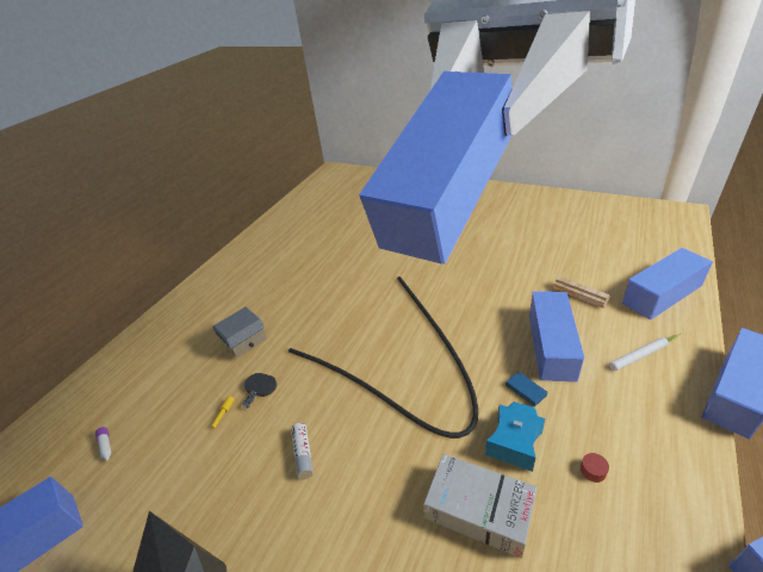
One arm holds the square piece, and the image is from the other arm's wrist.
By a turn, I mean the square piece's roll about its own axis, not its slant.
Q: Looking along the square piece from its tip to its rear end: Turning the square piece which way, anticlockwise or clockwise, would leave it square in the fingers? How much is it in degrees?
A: Anticlockwise, 4°
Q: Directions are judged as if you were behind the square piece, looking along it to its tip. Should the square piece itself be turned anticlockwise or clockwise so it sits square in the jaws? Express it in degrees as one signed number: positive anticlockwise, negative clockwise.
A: -4
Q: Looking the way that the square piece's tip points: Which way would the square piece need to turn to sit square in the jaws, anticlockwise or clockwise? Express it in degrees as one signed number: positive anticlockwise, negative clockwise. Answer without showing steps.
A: -4
